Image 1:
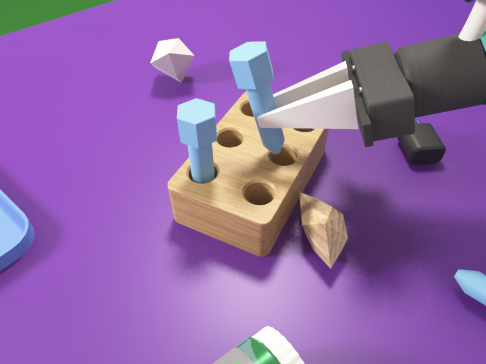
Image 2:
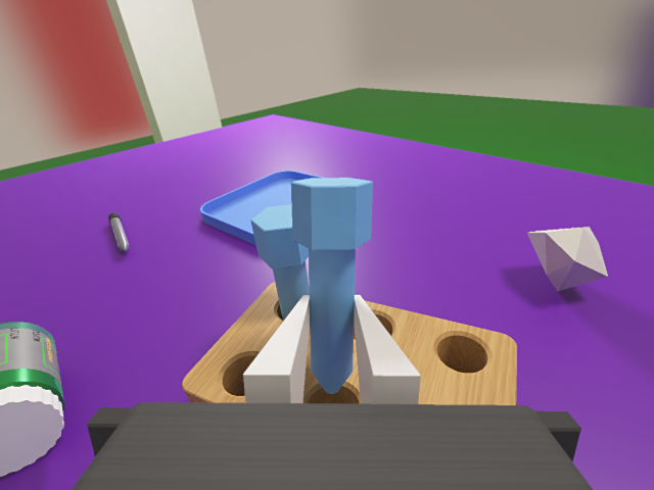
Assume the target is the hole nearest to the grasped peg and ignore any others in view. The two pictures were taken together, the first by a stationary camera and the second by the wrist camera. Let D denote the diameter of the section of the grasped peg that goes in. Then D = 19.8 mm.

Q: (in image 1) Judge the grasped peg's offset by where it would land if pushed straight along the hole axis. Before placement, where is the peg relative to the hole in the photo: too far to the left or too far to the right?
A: It's too far to the left.
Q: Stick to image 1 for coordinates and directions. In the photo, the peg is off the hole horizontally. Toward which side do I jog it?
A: The right side
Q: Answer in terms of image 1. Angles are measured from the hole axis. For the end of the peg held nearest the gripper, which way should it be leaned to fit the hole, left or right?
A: right
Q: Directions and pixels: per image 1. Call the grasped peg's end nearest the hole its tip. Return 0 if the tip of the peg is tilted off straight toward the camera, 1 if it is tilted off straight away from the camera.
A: 0
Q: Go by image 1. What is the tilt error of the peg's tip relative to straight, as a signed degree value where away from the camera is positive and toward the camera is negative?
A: -3°
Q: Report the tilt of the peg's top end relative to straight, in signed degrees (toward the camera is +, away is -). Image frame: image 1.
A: -3°
